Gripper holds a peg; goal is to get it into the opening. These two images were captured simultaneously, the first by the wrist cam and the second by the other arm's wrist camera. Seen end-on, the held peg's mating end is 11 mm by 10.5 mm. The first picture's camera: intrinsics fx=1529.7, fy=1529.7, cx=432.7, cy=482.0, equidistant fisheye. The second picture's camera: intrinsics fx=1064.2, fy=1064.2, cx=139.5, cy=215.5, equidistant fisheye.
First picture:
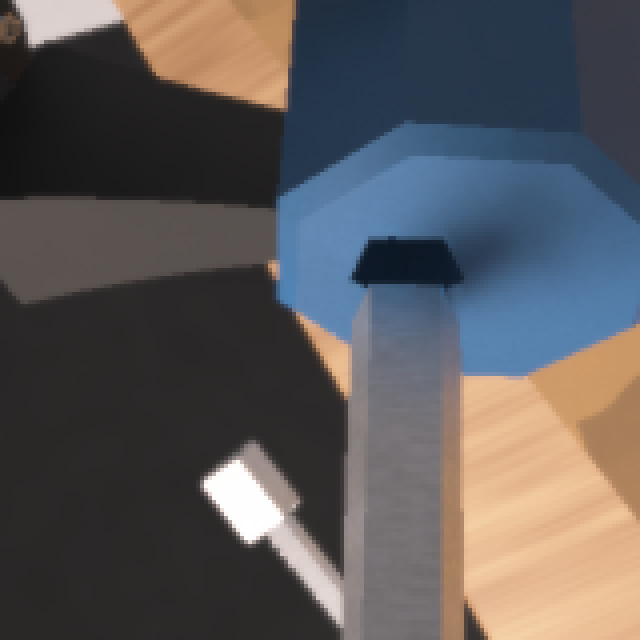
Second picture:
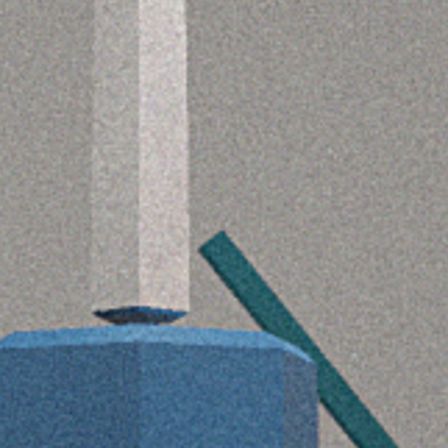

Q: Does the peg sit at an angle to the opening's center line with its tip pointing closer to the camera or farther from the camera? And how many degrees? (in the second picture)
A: 0°
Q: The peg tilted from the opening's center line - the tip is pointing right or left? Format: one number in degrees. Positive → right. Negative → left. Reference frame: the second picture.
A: 0
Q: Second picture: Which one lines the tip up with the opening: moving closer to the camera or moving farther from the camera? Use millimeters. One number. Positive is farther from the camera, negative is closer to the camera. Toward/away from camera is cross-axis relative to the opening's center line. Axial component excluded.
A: 1.2
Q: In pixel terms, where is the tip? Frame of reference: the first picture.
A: (406, 308)
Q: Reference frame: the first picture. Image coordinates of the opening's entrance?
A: (406, 268)
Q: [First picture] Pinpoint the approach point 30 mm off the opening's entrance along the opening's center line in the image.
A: (403, 535)
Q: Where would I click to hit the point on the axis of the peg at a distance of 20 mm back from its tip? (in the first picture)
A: (404, 481)
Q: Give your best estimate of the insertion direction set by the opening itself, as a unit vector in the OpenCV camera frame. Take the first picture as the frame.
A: [0.00, -0.86, 0.50]
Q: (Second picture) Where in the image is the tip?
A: (140, 319)
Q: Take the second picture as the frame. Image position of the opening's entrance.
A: (111, 341)
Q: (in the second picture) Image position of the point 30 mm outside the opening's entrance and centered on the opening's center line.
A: (112, 93)
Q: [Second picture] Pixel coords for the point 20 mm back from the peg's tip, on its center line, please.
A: (140, 150)
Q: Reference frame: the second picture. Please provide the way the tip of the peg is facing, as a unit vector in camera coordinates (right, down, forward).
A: [0.00, 0.97, -0.25]
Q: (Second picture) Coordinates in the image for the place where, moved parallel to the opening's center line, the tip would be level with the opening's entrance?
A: (140, 340)
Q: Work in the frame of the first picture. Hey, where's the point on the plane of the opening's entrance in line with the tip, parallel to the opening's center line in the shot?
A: (406, 289)
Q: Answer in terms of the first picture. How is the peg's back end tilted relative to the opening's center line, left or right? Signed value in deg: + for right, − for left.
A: 0
